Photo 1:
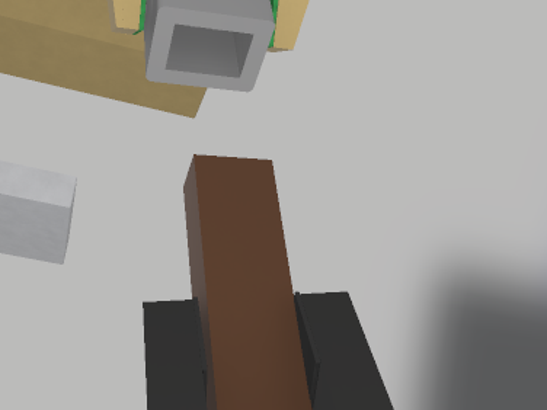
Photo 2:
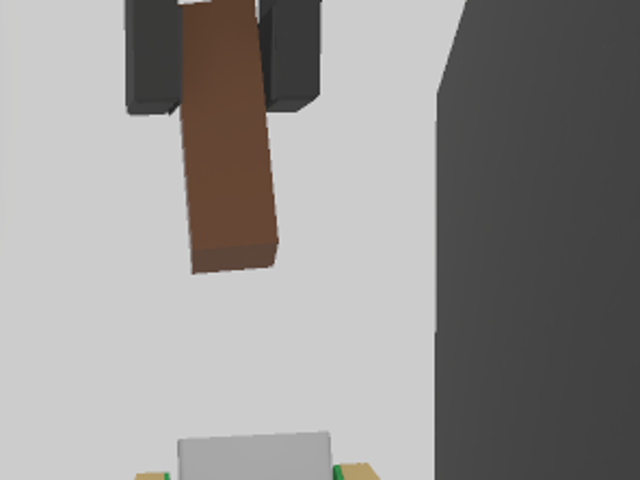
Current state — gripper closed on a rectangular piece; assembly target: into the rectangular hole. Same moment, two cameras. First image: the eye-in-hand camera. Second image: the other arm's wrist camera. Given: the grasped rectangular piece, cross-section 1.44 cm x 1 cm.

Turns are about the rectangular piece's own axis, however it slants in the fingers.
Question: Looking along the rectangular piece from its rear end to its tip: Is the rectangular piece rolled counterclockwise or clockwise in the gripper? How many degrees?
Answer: clockwise, 9°
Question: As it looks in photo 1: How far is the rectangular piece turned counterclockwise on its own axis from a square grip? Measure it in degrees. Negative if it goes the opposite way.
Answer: -9
